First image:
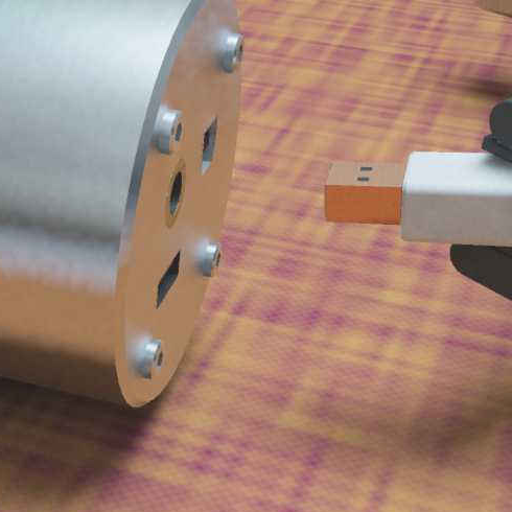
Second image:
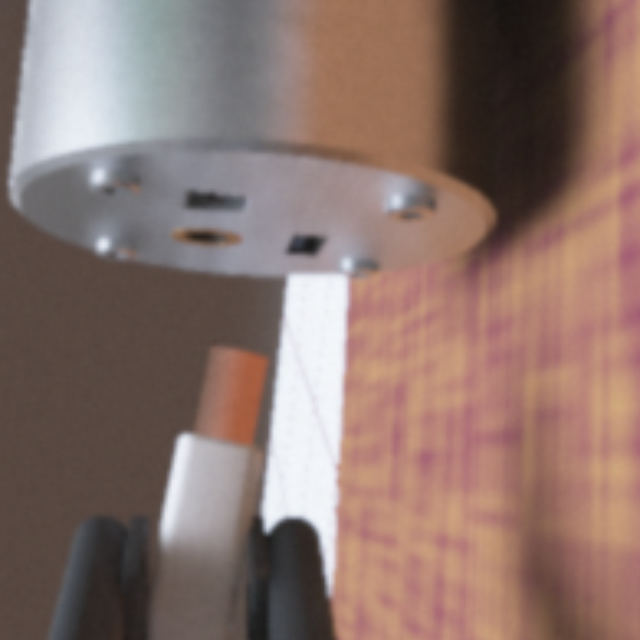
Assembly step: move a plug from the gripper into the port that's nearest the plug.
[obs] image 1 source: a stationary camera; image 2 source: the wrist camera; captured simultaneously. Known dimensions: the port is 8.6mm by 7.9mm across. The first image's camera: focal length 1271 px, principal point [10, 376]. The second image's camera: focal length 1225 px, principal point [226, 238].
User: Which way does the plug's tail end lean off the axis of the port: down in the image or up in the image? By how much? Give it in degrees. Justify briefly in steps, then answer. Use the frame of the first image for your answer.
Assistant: Tip at [327, 193]
20 mm back along its center line: [459, 198]
If it were straight, that would be at [456, 214]
The difference has a component of 17.0 px up in the image
At about 6.55 px/mm, that's 17.0 / 6.55 = 2.6 mm
Its tail end leans asin(2.6 / 20) = 7° that way, so its tip points down in the image
Final answer: Up, 7 deg
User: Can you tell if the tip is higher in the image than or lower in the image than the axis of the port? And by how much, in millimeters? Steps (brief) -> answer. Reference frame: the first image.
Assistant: Tip at [327, 193], port at [208, 146]
Gap along the axis ≈ 20.3 mm
Pushed straight in, it lands at [205, 173]
Its miss has a component of 26.8 px down in the image
Scale that way ≈ 6.17 px/mm
Offset = 26.8 / 6.17 = 4.3 mm
Final answer: Lower, 4.3 mm
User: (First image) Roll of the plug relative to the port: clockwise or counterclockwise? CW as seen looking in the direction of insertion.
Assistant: Counterclockwise
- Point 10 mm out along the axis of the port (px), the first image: [268, 156]
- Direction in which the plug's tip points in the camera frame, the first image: [-0.93, -0.09, 0.36]
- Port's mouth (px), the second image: [216, 202]
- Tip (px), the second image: [239, 355]
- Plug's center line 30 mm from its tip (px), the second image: [194, 589]
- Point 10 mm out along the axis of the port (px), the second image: [211, 274]
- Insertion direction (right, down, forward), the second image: [0.06, -0.97, 0.25]
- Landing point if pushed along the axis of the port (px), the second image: [249, 206]
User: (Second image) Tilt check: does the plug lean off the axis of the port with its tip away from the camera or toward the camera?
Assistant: Away
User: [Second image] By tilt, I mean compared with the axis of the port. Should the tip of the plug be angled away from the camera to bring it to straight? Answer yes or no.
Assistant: no
